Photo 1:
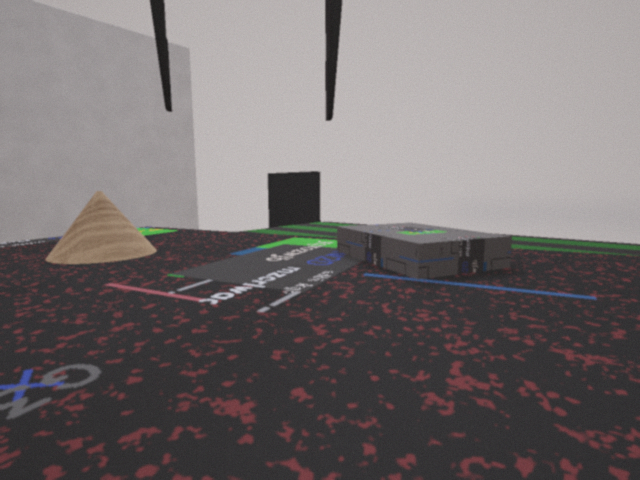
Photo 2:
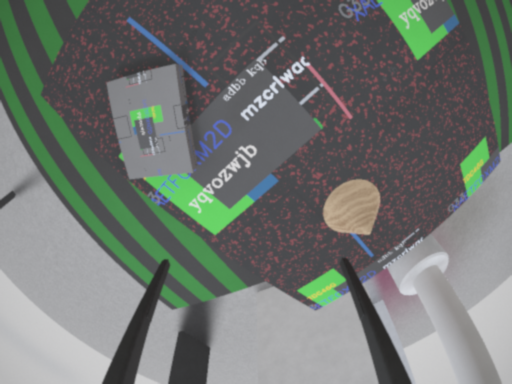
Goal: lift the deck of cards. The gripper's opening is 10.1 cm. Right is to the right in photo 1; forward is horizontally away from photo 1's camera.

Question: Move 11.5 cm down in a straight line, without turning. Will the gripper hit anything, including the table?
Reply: Yes
